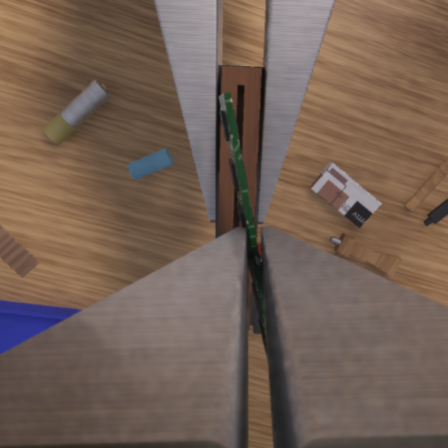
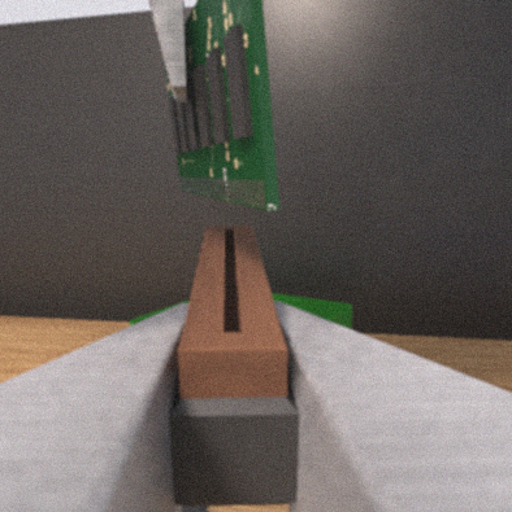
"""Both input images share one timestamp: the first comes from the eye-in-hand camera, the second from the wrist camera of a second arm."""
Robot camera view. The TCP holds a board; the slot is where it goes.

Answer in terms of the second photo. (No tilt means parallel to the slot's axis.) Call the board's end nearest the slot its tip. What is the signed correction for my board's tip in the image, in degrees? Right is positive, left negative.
-5°
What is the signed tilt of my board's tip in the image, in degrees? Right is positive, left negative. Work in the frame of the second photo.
5°
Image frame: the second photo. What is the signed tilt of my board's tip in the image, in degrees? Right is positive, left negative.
5°
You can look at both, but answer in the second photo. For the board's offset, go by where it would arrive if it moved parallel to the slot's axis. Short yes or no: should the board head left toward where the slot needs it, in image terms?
No
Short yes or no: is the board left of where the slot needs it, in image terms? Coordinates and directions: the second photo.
Yes
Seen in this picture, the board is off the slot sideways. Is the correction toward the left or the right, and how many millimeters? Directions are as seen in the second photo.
Toward the right, 3.3 mm
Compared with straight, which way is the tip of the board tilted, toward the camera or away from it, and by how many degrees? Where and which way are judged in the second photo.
Toward the camera, 2°
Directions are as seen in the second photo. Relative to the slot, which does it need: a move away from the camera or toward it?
toward
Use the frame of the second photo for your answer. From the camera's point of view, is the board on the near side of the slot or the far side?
The far side.
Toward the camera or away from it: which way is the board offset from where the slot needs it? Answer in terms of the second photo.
Away
